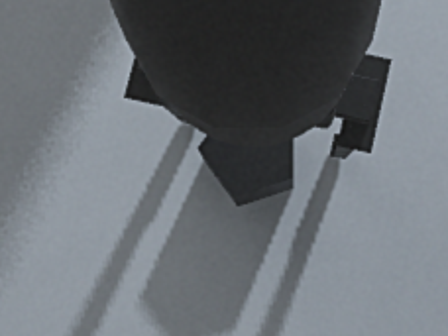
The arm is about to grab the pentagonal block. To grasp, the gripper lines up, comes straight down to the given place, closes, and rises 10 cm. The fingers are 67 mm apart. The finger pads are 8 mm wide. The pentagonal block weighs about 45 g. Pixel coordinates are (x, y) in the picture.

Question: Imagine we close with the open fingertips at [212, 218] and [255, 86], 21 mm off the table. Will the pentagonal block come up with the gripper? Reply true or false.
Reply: true
